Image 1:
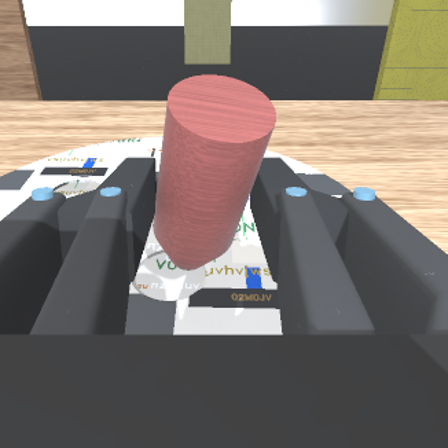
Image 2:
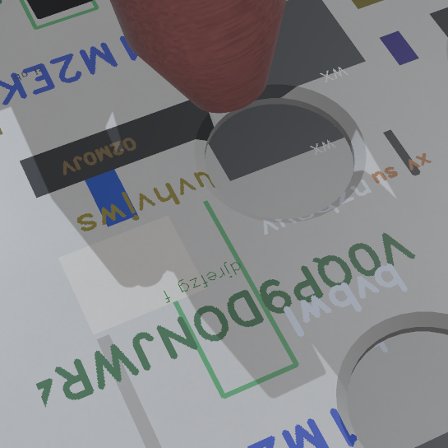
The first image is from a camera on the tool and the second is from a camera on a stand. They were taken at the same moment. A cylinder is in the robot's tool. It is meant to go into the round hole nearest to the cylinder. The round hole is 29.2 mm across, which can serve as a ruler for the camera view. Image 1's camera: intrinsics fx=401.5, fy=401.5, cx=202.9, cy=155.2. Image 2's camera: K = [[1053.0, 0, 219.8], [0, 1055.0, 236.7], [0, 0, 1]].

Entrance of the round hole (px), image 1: [170, 269]
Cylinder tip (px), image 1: [187, 253]
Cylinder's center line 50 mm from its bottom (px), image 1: [210, 158]
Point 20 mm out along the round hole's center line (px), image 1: [168, 231]
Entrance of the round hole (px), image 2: [280, 150]
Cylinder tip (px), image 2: [228, 85]
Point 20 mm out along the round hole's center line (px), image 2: [286, 82]
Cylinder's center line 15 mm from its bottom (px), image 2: [207, 20]
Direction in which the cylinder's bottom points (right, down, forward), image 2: [0.25, 0.64, 0.72]
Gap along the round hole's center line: 15.3 mm
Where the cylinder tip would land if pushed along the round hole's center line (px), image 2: [227, 137]
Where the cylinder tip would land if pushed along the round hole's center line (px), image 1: [188, 282]
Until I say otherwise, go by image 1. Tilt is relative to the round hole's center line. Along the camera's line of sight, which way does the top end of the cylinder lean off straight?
Toward the camera
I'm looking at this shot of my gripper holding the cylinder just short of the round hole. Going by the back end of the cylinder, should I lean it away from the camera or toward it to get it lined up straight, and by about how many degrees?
Away from the camera, 15.6°
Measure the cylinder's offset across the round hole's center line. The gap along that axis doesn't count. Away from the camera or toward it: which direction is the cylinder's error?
Toward the camera.
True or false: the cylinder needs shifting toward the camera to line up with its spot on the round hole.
False
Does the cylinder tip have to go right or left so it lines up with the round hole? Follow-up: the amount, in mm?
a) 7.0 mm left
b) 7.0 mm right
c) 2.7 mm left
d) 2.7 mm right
a
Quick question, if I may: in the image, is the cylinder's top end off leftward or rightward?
It is off 7.8° rightward.
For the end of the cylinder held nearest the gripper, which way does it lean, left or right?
right
